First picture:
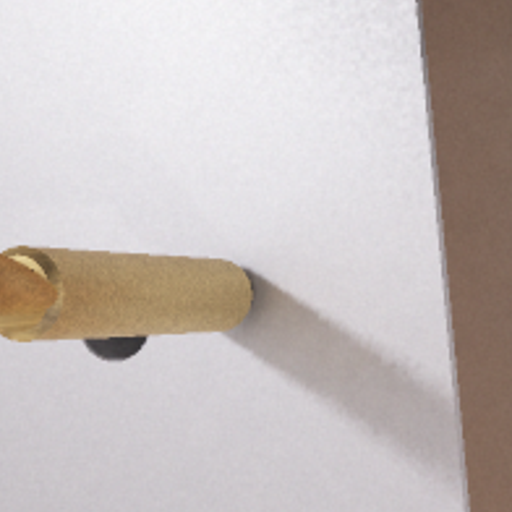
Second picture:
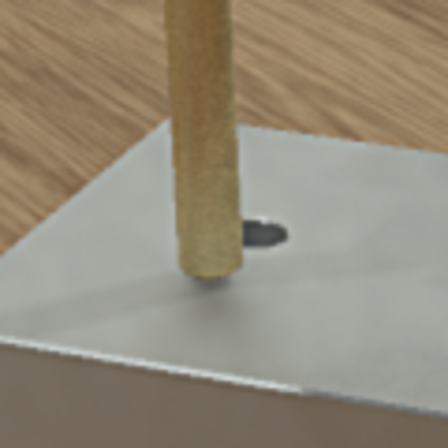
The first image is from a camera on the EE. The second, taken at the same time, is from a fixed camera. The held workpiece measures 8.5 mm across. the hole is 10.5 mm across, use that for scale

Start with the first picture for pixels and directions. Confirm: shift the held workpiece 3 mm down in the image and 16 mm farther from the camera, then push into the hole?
No. Tilt the held workpiece's tail end 5° farther from the camera, pivoting on its leading end. Then make that move, and guide it straight in.
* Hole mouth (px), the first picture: x=114, y=316
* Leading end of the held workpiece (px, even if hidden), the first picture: x=221, y=295
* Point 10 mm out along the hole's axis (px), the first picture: x=63, y=317
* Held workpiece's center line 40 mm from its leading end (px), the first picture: x=28, y=293
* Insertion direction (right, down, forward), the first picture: [0.39, 0.03, 0.92]
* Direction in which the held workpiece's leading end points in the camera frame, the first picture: [0.30, 0.03, 0.95]
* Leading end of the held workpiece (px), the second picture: x=211, y=268
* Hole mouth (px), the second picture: x=249, y=233
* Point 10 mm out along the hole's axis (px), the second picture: x=250, y=163
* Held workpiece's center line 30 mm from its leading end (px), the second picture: x=200, y=55
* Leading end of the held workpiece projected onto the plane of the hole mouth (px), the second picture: x=211, y=277
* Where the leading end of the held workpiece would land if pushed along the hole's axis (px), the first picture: x=227, y=295
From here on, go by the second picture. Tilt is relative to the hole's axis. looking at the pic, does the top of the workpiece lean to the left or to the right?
left
